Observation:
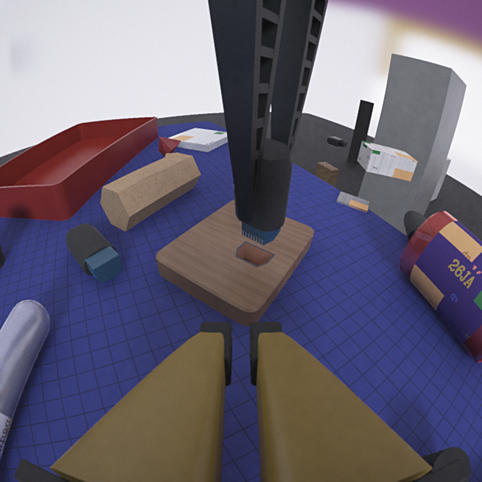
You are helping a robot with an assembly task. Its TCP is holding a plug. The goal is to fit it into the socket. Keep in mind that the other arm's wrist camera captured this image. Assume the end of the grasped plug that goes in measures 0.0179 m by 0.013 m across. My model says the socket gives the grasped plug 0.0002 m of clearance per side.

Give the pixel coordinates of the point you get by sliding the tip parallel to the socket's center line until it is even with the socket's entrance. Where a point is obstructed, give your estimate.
(255, 258)

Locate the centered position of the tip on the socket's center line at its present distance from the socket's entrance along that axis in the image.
(256, 227)

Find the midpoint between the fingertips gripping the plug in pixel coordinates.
(261, 207)

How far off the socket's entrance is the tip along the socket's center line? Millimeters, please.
19 mm

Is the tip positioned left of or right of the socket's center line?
Right

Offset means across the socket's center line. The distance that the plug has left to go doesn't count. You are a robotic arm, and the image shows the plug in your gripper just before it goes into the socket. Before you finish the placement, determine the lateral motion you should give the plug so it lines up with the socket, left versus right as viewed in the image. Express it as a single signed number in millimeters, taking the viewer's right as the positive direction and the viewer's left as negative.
-2 mm

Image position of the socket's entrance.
(253, 254)

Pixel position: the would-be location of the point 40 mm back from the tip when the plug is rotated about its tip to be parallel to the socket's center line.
(268, 157)

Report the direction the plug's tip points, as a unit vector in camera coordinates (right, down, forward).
[0.03, 0.62, 0.79]

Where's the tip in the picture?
(259, 231)

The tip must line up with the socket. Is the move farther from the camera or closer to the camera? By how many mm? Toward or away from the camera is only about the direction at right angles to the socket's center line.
Farther, 3 mm

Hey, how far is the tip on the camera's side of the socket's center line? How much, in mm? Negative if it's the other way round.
3

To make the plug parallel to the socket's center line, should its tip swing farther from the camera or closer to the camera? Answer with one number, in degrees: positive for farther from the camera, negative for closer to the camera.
-14

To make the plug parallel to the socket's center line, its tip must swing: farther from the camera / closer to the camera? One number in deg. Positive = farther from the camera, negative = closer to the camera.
-14
